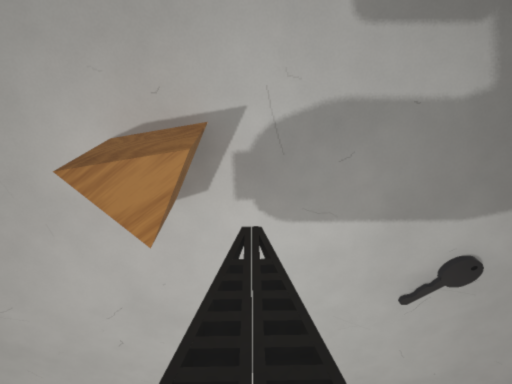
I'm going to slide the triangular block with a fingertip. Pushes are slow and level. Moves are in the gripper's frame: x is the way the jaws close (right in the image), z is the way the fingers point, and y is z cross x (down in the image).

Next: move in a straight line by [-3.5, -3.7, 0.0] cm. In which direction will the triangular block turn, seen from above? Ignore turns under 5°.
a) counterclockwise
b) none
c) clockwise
a
